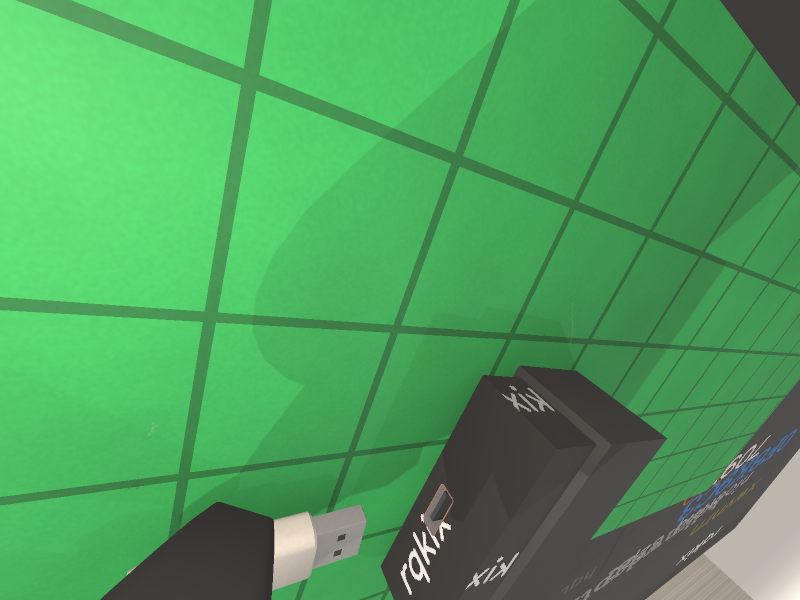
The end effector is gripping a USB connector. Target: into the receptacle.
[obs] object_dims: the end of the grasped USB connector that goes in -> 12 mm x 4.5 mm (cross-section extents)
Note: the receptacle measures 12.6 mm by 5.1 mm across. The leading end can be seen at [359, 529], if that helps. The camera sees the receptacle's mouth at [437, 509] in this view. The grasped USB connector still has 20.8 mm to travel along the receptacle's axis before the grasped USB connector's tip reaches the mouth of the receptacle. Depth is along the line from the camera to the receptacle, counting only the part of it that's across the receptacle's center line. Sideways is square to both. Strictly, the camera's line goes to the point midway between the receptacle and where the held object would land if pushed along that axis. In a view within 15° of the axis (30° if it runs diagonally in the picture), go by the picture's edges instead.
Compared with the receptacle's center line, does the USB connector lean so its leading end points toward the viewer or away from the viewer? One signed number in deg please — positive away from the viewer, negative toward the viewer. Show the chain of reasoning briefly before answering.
If it were straight, the USB connector would be seen about 61° from end-on
It's seen about 70° from end-on
Its back end leans 70 - 61 = 9° away from the viewer, so its leading end points toward the viewer
Answer: -9
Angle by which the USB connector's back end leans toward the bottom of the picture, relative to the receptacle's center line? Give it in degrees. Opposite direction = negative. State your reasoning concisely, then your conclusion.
Leading end at [359, 529]
10 mm back along its center line: [318, 541]
If it were straight, that would be at [320, 537]
The difference has a component of 3.8 px toward the bottom of the picture
At about 5.21 px/mm, that's 3.8 / 5.21 = 0.7 mm
Its back end leans asin(0.7 / 10) = 4° that way, so its leading end points toward the top of the picture
Answer: 4
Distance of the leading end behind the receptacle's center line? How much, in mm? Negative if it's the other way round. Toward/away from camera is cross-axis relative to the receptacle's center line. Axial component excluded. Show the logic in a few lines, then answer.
Leading end at [359, 529], receptacle at [437, 509]
Gap along the axis ≈ 20.8 mm
Pushed straight in, it lands at [427, 515]
Its miss has a component of 11.2 px away from the viewer
Scale that way ≈ 2.34 px/mm
Offset = 11.2 / 2.34 = 4.8 mm
Answer: 4.8
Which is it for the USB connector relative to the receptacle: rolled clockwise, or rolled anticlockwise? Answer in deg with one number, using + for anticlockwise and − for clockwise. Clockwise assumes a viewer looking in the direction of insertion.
1
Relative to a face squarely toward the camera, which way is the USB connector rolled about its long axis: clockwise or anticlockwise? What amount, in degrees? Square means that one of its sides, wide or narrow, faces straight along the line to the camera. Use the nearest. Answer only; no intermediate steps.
31° anticlockwise
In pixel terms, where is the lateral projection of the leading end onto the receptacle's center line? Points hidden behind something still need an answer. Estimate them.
[369, 523]
